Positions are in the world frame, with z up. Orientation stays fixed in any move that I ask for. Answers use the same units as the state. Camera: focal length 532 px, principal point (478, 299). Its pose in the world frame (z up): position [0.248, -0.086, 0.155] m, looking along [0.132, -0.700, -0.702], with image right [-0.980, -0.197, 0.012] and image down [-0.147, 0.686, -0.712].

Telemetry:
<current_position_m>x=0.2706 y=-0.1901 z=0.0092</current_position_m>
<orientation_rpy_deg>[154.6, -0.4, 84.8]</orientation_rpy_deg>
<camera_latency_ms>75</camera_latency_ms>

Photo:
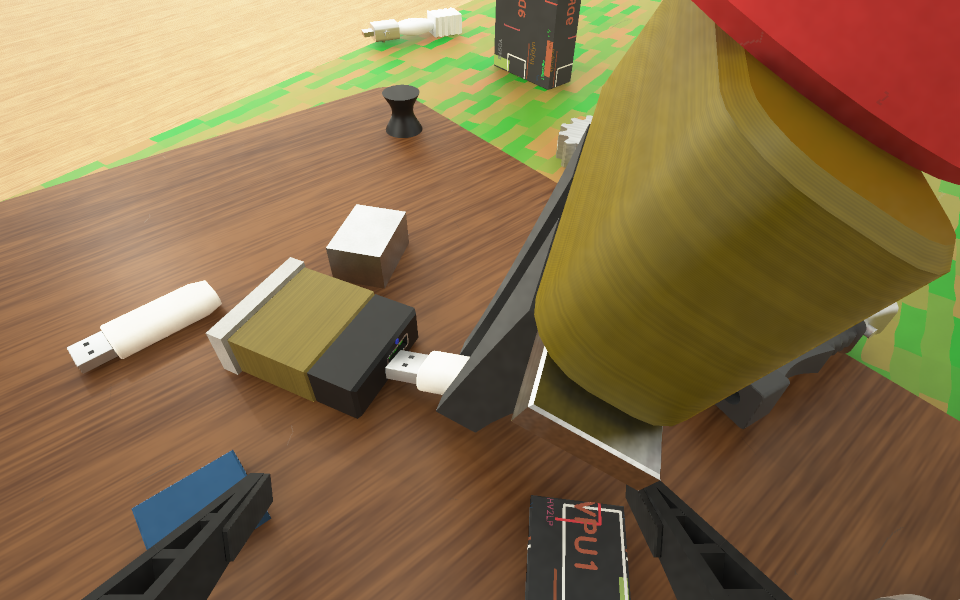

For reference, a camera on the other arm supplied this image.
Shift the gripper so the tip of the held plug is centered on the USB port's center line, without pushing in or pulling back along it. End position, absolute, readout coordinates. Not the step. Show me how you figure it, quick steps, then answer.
Now at x=0.2706 y=-0.1901 z=0.0092
Move by x=-0.0015 y=-0.0064 z=-0.0014
x: 0.2706 - 0.0015 = 0.2691
y: -0.1901 - 0.0064 = -0.1965
z: 0.0092 - 0.0014 = 0.0078
So: x=0.2691 y=-0.1965 z=0.0078
